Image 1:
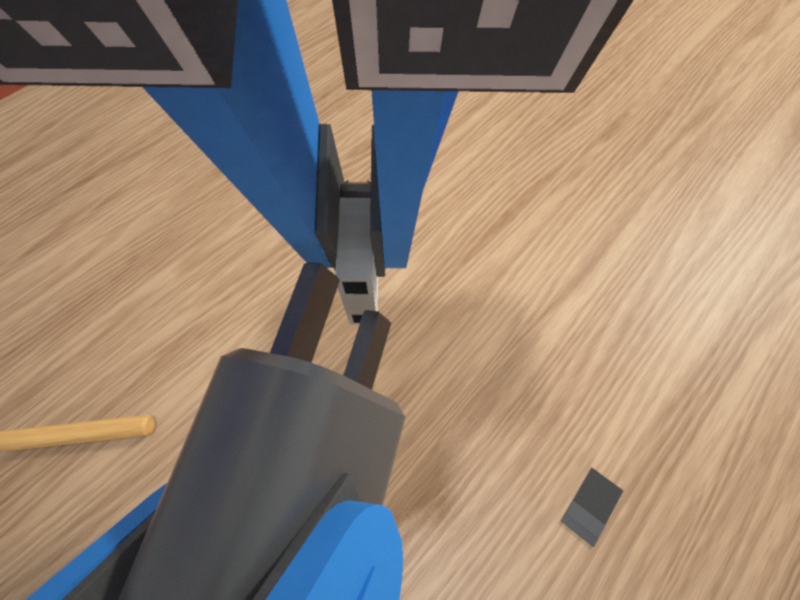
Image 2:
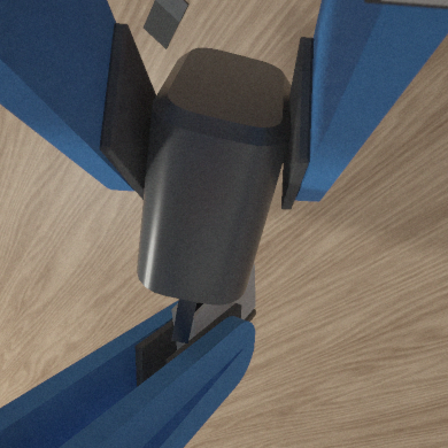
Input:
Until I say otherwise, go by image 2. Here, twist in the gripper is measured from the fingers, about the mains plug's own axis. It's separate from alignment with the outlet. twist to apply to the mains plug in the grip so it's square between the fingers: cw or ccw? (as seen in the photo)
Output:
ccw
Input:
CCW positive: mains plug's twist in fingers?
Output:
-2°
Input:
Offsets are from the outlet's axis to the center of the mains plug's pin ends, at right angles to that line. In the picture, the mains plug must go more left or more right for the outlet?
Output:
More right
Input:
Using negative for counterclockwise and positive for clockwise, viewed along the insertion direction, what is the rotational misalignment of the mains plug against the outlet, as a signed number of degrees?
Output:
-27°
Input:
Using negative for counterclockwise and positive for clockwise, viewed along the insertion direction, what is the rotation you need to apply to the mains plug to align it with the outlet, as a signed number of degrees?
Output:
+27°
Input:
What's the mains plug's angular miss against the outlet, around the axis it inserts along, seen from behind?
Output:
27 degrees counterclockwise
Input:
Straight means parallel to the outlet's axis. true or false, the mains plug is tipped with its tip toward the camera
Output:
false
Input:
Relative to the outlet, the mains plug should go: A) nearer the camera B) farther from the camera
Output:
B
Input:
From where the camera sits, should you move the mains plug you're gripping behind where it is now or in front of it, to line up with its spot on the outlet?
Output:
Behind
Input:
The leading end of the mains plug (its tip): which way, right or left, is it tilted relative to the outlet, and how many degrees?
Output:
Left, 12°
